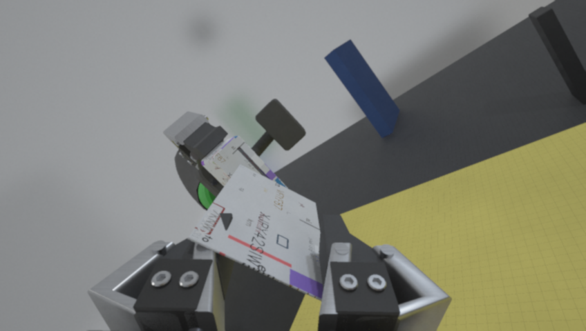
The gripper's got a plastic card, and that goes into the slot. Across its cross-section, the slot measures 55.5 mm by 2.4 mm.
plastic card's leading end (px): (278, 184)
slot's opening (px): (267, 178)
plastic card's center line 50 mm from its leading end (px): (271, 221)
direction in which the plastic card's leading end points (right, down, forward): [0.01, -0.28, 0.96]
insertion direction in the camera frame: [-0.48, 0.04, 0.87]
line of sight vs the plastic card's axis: 20.5°
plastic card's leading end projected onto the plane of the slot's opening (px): (272, 184)
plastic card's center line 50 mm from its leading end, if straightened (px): (324, 186)
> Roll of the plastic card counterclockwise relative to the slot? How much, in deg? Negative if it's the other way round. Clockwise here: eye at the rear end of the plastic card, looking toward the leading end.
20.2
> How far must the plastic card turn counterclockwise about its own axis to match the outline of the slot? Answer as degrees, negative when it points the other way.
-20.2
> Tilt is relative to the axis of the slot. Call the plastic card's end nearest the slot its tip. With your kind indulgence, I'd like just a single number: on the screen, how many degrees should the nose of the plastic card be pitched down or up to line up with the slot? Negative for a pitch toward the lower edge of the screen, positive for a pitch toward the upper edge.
-19.7°
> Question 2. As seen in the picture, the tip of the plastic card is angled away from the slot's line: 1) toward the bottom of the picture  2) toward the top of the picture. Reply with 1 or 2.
2
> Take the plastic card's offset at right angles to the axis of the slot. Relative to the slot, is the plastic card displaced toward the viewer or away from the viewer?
Away from the viewer
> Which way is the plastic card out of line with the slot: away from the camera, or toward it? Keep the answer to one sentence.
It is out of line away from the camera.
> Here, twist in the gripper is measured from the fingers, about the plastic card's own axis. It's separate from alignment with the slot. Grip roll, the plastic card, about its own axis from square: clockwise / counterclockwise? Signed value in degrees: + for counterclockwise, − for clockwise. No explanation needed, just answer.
-28.1
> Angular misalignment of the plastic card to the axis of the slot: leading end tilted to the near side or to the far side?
far side
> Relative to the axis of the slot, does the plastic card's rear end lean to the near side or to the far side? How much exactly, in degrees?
near side, 29.3°
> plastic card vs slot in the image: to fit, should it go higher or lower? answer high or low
high
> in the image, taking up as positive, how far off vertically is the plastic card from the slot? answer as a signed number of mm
-3.7 mm
